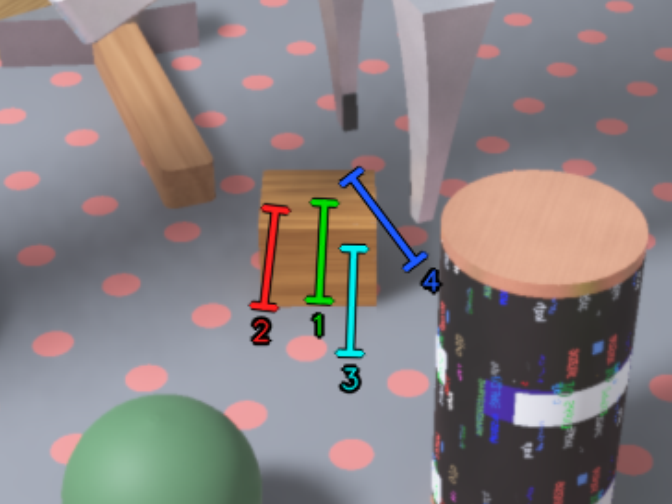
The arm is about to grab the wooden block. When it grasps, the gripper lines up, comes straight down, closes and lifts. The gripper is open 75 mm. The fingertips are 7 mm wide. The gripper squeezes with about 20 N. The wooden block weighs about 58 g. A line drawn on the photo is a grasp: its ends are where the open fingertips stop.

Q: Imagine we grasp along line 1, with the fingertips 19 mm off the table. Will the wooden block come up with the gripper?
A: Yes
